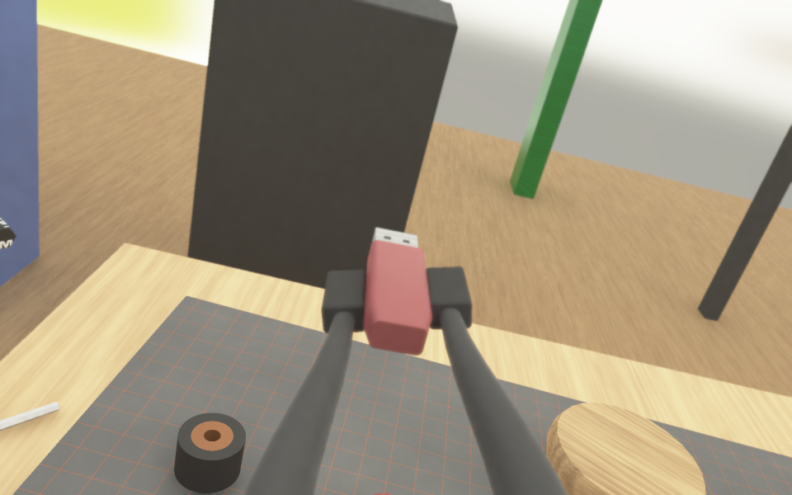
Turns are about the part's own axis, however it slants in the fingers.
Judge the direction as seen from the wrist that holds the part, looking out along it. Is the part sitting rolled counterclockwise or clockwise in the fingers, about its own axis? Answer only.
clockwise

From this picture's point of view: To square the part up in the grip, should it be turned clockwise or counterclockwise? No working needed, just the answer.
counterclockwise

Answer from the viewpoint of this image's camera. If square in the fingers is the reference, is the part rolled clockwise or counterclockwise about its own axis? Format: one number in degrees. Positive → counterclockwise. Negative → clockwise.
-14
